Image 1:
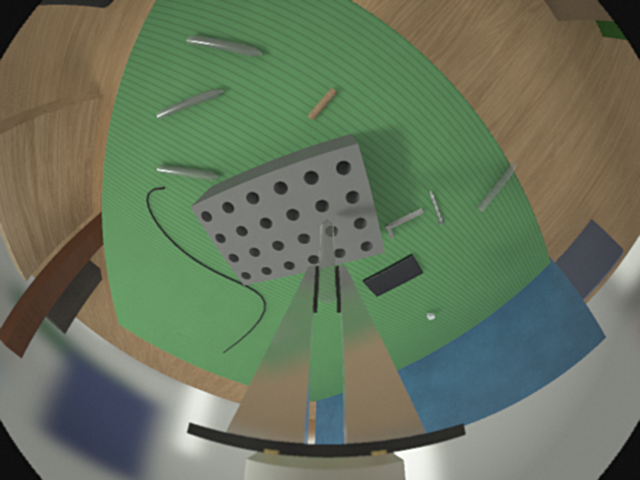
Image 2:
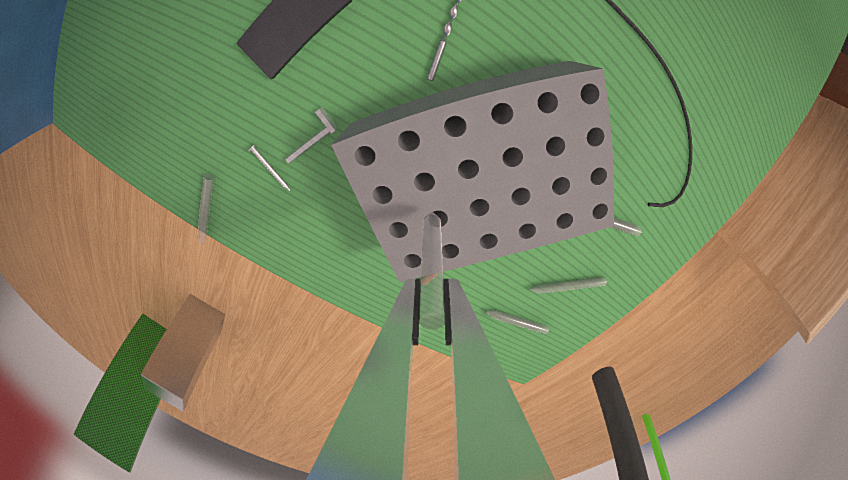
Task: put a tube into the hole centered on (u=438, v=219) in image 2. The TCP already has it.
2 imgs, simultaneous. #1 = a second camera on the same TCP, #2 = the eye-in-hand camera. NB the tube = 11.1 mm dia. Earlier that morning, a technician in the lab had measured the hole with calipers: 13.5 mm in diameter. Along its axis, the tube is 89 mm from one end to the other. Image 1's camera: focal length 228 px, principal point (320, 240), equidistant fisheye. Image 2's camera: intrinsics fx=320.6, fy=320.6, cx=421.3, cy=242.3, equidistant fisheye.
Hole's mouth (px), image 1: (322, 206)
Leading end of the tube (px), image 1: (327, 220)
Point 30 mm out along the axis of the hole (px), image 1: (321, 223)
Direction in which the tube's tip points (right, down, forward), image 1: [0.02, -0.58, 0.81]
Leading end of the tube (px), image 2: (431, 214)
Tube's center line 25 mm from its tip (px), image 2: (431, 236)
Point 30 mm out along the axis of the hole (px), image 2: (439, 244)
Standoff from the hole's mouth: 9.8 mm
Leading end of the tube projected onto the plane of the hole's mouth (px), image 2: (431, 206)
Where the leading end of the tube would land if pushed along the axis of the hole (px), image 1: (327, 215)

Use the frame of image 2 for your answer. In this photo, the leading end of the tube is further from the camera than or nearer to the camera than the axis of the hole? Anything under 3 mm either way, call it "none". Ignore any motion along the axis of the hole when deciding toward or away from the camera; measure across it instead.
Nearer

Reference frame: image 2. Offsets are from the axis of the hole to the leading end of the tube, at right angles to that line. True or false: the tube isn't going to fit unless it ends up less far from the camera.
False
